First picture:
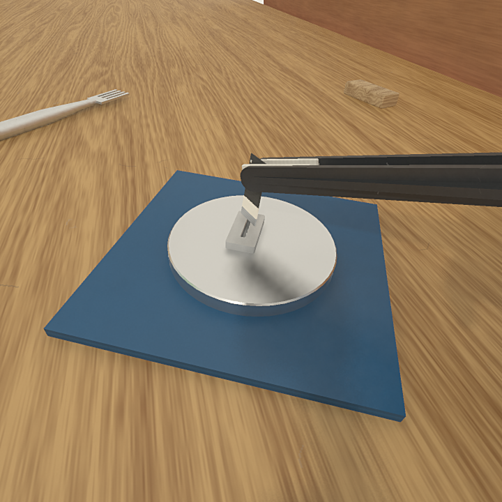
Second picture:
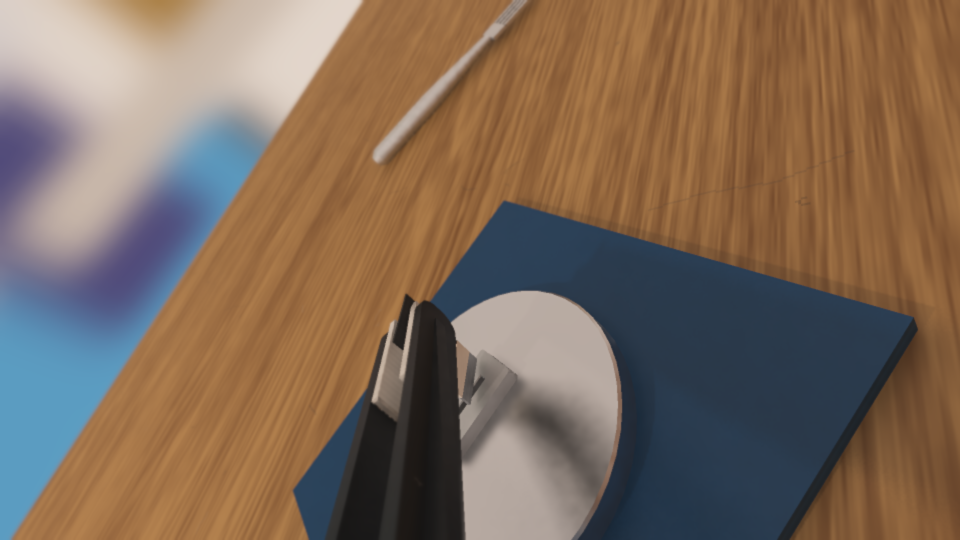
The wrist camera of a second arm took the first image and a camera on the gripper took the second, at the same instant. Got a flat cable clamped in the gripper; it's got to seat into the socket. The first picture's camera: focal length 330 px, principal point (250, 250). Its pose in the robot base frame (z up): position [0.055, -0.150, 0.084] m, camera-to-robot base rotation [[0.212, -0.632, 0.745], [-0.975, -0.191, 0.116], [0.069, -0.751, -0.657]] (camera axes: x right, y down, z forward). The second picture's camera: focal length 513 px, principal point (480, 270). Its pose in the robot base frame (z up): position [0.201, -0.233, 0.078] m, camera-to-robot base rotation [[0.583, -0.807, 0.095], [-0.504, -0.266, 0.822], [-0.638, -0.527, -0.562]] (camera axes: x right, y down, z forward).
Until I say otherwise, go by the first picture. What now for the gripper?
Swing the flat cable's tail end 5° to the left and 6° toward the viewer, pivoting on its leading end. Twist it 42° clockwise, as seen from its tail end. Move the flat cable 0.5 mm to the left and 5.2 mm toward the viewer. Then slide it straight in.
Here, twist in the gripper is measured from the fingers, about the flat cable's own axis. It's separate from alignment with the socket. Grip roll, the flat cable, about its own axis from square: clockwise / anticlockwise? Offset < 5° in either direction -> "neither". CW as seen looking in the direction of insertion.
Clockwise
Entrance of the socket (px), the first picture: (246, 227)
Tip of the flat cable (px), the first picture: (247, 219)
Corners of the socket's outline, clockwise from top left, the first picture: (247, 218), (251, 219), (244, 237), (240, 236)
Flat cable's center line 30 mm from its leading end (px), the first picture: (258, 162)
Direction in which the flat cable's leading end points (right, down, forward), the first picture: [-0.16, 0.81, 0.57]
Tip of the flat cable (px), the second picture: (472, 381)
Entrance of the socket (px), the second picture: (466, 400)
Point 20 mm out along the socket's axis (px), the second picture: (413, 369)
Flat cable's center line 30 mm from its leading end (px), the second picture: (404, 321)
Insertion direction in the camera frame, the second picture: [0.64, 0.53, 0.56]
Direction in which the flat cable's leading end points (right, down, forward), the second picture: [0.53, 0.60, 0.60]
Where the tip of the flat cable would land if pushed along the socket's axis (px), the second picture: (476, 383)
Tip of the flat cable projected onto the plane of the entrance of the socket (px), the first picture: (247, 221)
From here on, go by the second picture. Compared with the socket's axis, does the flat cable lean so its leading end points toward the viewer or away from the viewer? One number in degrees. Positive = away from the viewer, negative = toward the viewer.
5
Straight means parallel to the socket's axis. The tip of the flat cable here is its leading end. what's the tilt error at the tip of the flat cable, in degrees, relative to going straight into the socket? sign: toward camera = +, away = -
-5°
